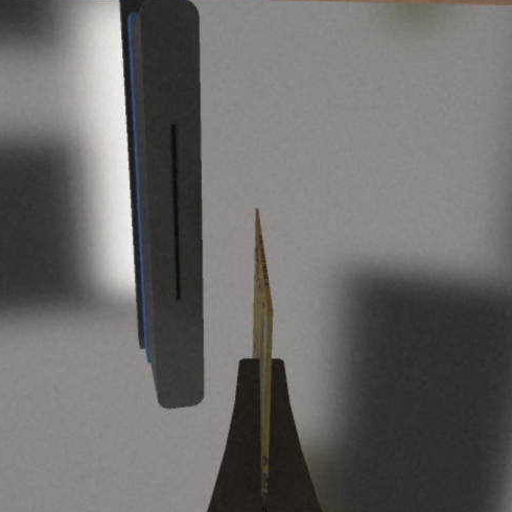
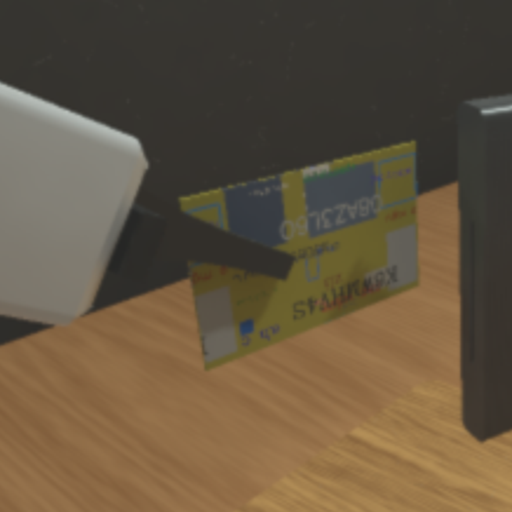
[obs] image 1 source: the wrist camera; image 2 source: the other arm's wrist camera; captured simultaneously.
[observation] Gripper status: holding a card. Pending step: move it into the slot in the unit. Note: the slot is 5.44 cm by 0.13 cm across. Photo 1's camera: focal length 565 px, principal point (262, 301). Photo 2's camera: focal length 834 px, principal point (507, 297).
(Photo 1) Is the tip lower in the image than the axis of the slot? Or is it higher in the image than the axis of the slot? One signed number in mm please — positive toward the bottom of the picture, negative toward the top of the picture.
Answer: 24.1

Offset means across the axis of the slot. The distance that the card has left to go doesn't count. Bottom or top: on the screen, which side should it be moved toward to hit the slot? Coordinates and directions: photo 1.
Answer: top

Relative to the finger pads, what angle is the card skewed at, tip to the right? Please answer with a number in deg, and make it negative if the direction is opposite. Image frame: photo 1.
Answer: 0

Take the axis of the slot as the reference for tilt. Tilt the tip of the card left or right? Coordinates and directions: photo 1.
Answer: Left

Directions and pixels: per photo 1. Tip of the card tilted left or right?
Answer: Right

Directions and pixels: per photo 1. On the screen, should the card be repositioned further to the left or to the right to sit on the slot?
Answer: It should be repositioned further to the left.

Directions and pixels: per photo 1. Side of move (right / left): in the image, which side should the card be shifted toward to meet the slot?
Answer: Left
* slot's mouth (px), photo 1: (176, 216)
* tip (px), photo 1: (255, 292)
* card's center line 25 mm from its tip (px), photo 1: (257, 321)
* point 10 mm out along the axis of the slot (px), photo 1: (180, 223)
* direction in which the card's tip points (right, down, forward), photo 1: [-0.04, -0.35, 0.94]
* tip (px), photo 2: (416, 216)
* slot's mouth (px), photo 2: (471, 295)
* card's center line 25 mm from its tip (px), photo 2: (361, 234)
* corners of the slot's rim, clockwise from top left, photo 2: (470, 225), (472, 226), (472, 359), (471, 358)
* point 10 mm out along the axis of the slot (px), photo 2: (447, 301)
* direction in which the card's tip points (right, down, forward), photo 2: [0.67, -0.31, 0.67]
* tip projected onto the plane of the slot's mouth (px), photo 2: (436, 212)
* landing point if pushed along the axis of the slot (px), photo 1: (249, 284)

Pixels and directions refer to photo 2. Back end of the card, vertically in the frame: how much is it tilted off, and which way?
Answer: 5°, down

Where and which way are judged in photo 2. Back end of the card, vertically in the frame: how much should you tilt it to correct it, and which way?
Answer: 5°, up
